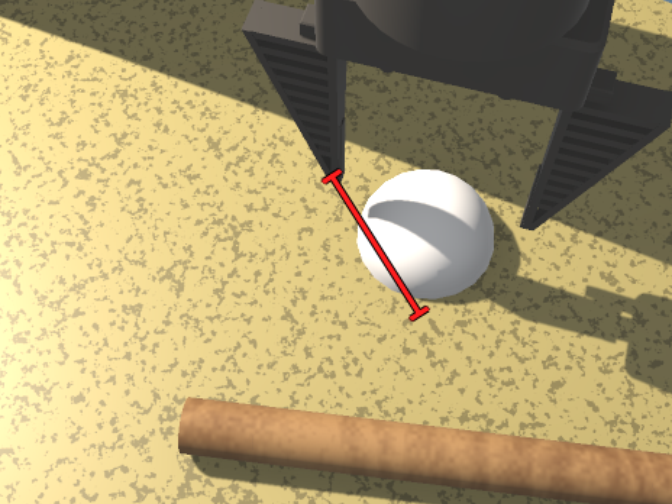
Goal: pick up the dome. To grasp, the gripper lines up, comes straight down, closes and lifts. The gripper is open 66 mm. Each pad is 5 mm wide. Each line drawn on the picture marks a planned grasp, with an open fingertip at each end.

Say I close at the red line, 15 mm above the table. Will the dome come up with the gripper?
No
